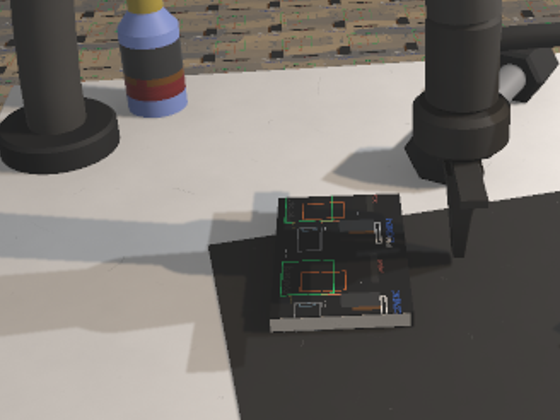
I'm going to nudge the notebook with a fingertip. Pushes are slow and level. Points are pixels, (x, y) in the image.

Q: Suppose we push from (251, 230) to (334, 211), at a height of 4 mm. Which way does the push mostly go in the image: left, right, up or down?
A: right

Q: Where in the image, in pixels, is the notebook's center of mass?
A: (340, 257)

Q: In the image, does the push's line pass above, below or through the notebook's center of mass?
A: Above it

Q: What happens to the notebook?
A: It slides, and turns clockwise by about 25° (seen from above).
